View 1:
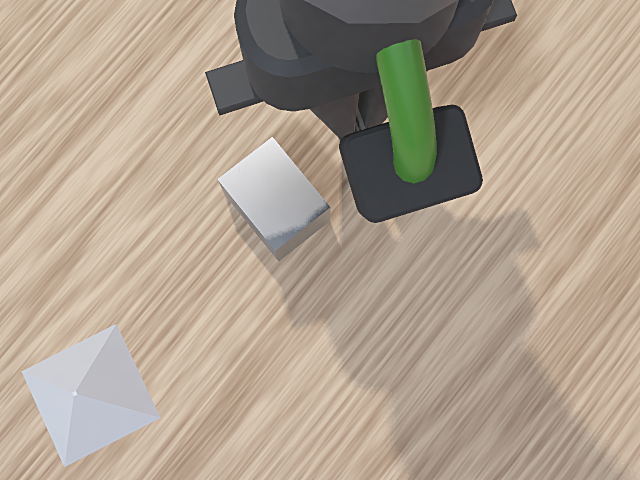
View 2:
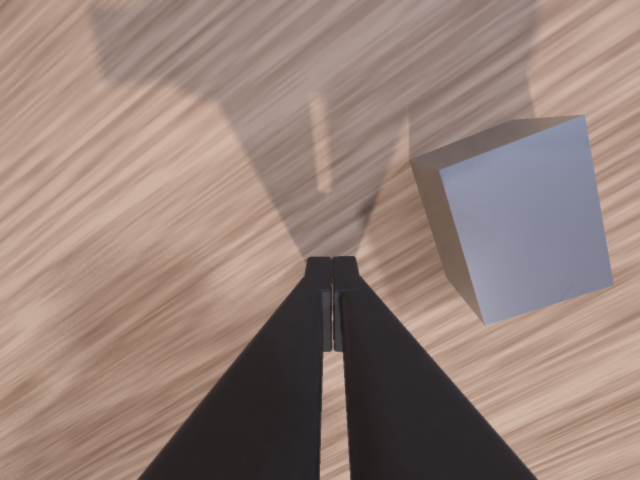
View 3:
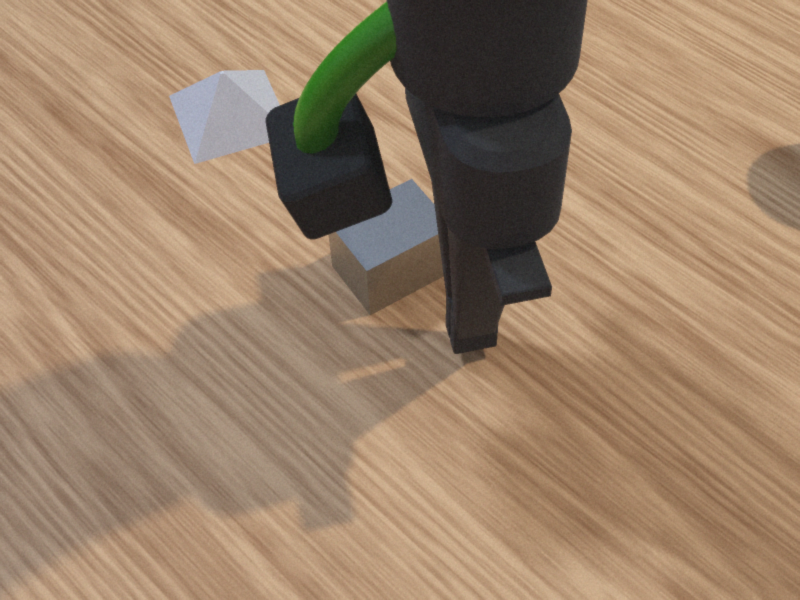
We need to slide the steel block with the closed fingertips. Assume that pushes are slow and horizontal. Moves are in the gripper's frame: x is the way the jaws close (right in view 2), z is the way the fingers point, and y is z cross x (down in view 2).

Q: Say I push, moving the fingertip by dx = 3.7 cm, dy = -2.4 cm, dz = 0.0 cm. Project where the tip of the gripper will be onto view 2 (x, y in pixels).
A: [454, 208]

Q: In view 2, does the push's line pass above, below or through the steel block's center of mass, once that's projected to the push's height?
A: Above it

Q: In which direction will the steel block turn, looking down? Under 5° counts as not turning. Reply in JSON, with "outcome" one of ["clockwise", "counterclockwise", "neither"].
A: {"outcome": "clockwise"}
